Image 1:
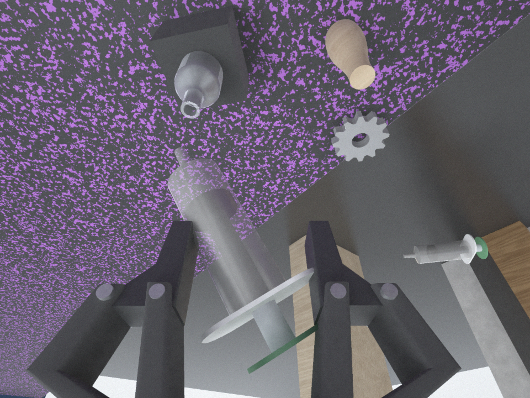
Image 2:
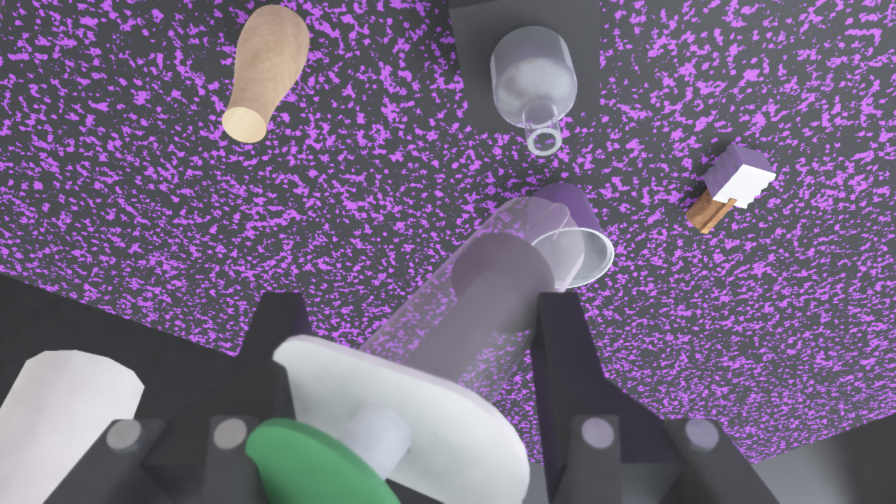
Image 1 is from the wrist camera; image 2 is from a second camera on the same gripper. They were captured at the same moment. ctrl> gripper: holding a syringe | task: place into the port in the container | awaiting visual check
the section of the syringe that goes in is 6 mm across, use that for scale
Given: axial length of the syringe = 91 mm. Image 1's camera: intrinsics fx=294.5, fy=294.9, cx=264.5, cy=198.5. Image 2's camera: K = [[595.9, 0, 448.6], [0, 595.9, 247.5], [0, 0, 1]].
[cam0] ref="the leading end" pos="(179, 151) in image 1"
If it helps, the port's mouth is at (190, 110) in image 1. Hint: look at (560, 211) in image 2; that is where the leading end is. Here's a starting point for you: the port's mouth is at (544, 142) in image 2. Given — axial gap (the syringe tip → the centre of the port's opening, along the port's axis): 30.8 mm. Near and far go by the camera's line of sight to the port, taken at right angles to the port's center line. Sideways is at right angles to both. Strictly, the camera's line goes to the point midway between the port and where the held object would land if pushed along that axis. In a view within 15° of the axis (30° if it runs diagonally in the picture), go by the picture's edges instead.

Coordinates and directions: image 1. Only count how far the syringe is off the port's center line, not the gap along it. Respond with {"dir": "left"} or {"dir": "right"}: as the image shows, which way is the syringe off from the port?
{"dir": "right"}
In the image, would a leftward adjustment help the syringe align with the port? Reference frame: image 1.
Yes
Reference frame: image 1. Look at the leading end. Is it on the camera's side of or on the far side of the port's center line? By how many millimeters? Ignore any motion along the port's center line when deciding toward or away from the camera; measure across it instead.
far side, 2 mm
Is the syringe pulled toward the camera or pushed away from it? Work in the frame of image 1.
pushed
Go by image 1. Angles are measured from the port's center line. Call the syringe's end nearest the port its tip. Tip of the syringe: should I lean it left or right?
Right.
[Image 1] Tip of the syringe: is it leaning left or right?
Left.
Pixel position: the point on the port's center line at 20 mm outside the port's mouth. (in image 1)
(183, 132)
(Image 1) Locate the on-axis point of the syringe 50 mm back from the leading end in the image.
(229, 243)
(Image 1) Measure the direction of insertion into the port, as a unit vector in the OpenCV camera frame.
[-0.01, -0.73, 0.68]
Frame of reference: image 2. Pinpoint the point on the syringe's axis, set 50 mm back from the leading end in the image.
(466, 328)
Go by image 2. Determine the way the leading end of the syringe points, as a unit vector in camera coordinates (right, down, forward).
[0.48, -0.47, 0.74]
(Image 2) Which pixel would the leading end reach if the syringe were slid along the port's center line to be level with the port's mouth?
(545, 135)
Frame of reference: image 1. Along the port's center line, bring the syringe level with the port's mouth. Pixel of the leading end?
(190, 114)
